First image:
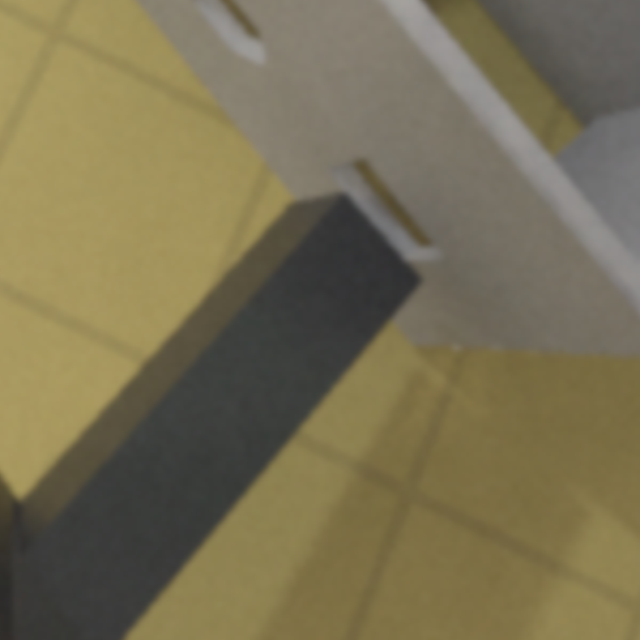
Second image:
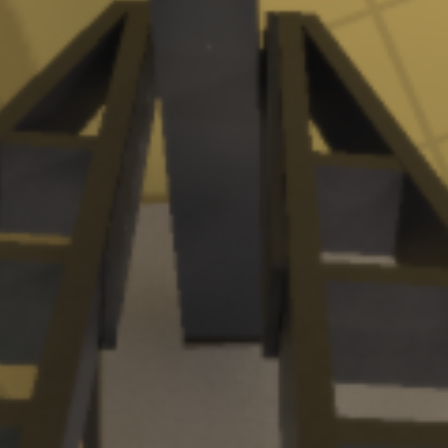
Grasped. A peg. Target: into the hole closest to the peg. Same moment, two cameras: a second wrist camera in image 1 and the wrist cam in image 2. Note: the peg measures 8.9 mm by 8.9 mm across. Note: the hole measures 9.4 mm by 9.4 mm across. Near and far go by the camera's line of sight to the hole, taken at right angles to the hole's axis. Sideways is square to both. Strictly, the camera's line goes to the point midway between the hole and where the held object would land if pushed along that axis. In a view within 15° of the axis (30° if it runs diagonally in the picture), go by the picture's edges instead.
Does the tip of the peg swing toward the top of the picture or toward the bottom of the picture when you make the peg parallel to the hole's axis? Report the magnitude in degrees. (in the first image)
7.2° down

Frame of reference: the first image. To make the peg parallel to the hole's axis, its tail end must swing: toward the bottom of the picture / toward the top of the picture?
up

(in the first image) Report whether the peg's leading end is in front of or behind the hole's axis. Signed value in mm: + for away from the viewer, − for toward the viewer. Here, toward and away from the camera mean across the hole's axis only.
-1.2

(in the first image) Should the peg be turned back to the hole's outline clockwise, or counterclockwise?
counterclockwise

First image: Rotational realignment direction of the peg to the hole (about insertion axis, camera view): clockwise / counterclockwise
counterclockwise

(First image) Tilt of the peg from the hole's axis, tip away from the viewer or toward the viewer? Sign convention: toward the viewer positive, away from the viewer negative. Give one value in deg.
-8.6
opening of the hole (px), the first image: (383, 211)
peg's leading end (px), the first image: (355, 239)
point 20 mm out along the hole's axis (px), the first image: (189, 378)
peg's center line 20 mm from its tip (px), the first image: (187, 432)
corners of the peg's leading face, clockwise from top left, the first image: (289, 202), (345, 190), (424, 280), (363, 285)
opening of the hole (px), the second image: (222, 315)
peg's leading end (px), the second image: (225, 301)
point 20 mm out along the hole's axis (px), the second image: (233, 180)
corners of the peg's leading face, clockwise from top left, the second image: (187, 267), (266, 266), (264, 336), (182, 336)
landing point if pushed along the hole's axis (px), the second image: (223, 323)
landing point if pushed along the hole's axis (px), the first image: (389, 210)

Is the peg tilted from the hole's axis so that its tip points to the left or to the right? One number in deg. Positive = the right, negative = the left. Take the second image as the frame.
4.4
